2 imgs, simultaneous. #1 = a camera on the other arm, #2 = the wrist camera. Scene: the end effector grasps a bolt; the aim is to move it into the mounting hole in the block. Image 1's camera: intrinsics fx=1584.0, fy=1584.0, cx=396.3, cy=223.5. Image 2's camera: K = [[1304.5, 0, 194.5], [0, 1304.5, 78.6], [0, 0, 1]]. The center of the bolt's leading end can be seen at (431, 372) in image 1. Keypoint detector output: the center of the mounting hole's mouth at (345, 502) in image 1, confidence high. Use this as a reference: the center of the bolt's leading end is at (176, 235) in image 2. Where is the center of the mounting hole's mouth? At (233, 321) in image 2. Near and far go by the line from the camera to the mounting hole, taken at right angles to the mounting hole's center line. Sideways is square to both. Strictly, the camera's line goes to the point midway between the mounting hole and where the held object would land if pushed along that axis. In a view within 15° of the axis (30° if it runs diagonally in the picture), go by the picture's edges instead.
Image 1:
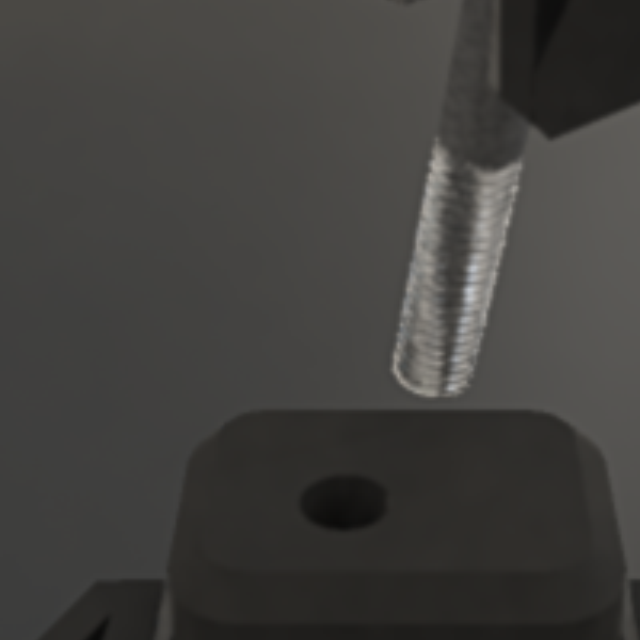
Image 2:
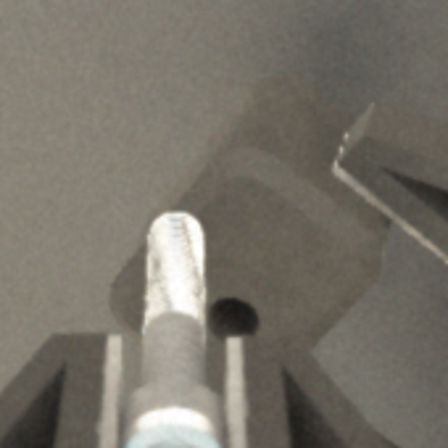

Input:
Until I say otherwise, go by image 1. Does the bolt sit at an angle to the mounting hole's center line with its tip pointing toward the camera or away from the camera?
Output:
Away
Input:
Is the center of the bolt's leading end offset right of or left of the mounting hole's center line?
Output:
Right
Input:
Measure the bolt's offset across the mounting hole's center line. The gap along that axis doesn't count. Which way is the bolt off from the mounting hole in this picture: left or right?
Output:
right
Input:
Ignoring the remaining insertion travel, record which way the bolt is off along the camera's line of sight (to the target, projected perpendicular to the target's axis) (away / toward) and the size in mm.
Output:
Away, 11.7 mm
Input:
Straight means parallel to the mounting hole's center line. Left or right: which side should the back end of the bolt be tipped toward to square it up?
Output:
Left
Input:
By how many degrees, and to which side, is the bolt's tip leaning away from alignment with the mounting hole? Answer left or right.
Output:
8 degrees, left
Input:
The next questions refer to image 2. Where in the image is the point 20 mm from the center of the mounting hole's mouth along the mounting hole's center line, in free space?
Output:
(193, 422)
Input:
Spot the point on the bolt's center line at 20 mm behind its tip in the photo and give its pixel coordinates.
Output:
(174, 331)
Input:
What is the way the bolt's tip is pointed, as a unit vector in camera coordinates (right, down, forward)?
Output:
[-0.01, -0.35, 0.94]
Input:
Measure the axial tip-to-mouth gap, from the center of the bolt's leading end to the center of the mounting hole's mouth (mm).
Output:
2.9
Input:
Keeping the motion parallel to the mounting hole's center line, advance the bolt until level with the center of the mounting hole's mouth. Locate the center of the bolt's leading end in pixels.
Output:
(182, 223)
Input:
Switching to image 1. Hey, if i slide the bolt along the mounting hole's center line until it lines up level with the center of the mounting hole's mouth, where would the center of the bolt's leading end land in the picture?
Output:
(431, 405)
